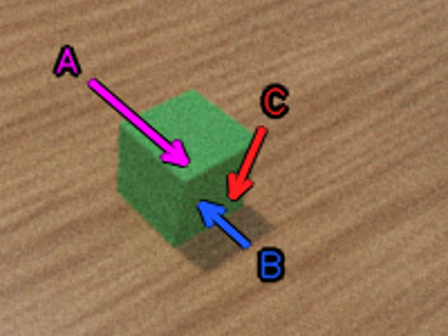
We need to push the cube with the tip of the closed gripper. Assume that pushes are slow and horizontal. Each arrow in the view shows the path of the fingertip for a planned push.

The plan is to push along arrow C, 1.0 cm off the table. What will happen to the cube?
It slides, and turns clockwise by about 30° (seen from above).

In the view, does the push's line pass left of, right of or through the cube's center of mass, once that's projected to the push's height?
Right of it

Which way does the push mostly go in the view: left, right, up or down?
down

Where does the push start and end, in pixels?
From (262, 129) to (233, 195)
